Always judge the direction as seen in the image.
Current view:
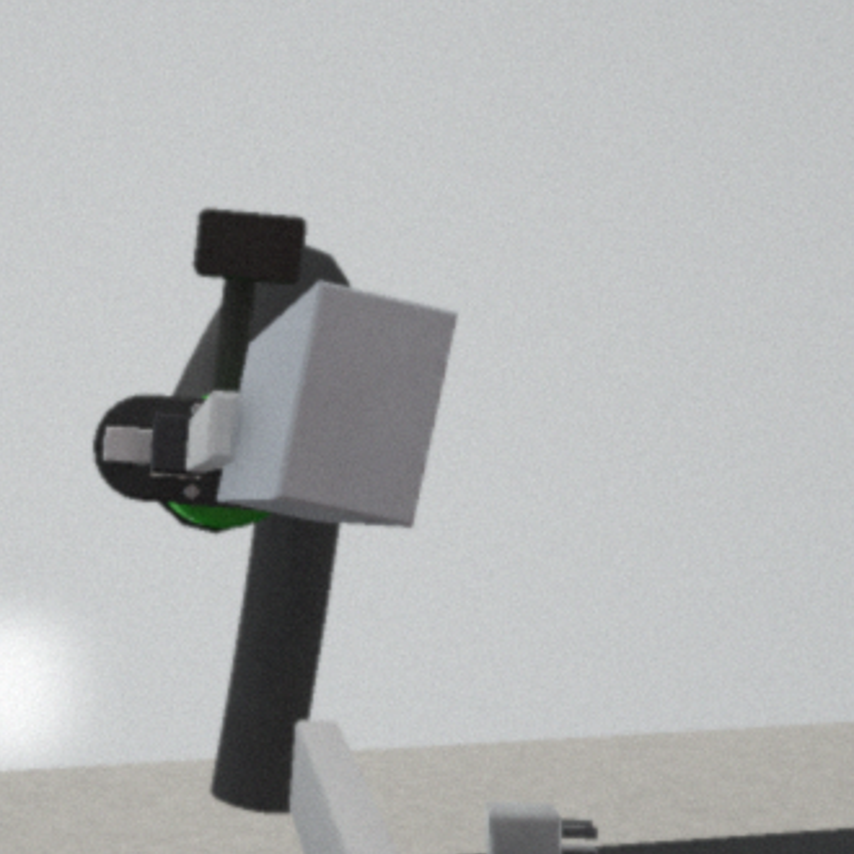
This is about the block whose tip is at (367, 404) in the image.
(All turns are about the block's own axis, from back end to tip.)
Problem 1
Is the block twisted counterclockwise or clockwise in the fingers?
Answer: Clockwise
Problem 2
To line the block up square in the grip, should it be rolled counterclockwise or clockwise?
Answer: Counterclockwise
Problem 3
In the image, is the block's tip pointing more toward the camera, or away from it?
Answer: Toward
